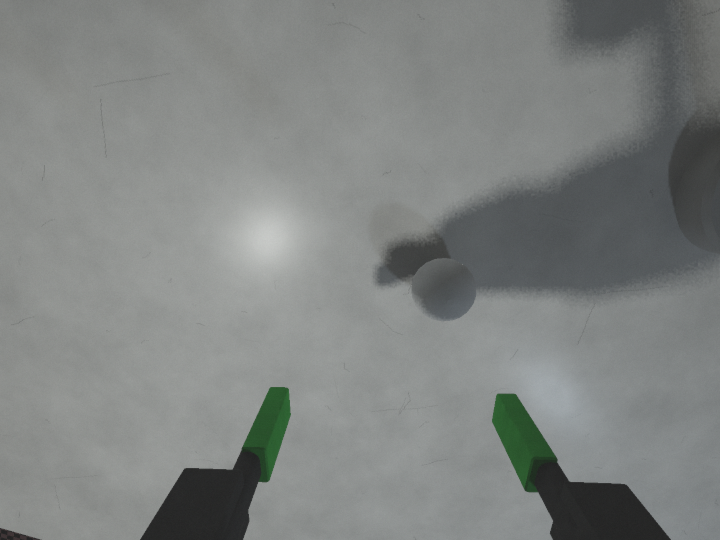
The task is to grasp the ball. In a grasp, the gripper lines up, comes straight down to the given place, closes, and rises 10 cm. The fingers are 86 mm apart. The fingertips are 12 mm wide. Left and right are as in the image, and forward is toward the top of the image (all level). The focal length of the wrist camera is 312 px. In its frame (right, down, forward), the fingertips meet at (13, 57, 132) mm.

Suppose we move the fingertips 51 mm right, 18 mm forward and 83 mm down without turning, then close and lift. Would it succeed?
Yes

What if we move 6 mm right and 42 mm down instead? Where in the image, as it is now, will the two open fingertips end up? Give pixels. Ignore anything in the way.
(320, 348) and (476, 352)

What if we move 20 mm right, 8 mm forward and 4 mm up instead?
(334, 393) and (549, 399)

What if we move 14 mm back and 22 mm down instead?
(302, 393) and (473, 398)

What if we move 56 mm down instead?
(313, 335) and (458, 338)

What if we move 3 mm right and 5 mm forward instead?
(296, 392) and (502, 398)

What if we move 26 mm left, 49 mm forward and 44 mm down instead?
(254, 262) and (421, 264)

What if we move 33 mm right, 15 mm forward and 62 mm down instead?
(368, 309) and (514, 312)

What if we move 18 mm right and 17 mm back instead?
(333, 433) and (530, 440)
